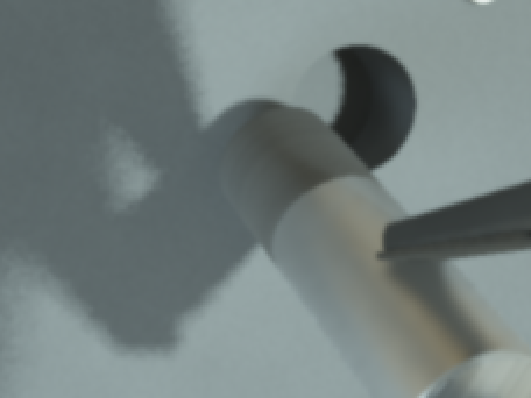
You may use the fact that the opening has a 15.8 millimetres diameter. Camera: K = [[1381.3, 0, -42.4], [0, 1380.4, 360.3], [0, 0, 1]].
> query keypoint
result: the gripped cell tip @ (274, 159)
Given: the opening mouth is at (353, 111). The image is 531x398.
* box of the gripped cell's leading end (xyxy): [217, 105, 331, 212]

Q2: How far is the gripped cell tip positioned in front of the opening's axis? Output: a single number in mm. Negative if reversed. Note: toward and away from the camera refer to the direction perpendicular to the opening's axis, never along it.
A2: 8.2
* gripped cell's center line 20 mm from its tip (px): (344, 246)
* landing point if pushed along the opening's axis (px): (268, 157)

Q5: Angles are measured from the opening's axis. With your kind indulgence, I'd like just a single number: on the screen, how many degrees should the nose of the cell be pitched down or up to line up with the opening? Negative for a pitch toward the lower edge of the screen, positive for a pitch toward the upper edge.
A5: -17.5°
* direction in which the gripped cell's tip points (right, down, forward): [-0.19, -0.58, 0.79]

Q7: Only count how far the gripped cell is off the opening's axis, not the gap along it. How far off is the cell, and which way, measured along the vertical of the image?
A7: 8.2 mm toward the bottom

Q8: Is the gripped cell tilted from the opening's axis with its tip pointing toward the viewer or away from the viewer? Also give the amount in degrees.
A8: 11.1° toward

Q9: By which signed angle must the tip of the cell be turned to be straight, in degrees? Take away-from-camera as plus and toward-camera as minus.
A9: +11.1°
